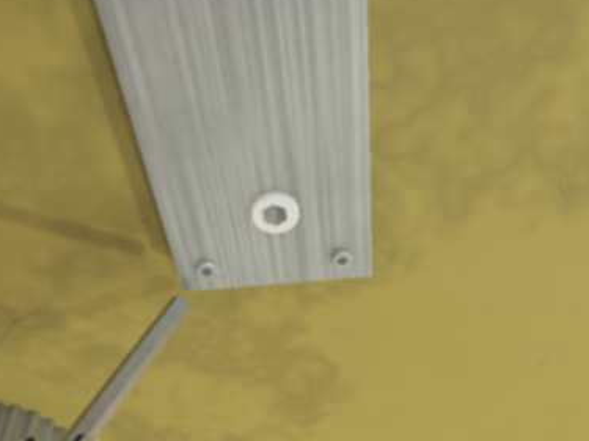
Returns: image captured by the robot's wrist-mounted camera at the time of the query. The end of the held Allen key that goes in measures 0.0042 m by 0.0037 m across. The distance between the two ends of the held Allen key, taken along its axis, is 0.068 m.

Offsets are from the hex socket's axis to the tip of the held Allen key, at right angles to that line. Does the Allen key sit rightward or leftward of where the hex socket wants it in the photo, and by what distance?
Leftward, 15 mm

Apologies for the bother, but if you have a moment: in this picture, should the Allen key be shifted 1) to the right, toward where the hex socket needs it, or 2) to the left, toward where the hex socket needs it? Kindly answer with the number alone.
1

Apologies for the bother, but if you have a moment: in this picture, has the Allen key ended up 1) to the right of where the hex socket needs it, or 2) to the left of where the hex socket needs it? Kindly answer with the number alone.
2

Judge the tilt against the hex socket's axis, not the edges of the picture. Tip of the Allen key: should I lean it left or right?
Left.

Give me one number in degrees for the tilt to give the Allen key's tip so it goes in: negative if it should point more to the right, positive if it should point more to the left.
+23.9°

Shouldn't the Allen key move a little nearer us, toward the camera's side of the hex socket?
Yes

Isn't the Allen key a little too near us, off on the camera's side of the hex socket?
No
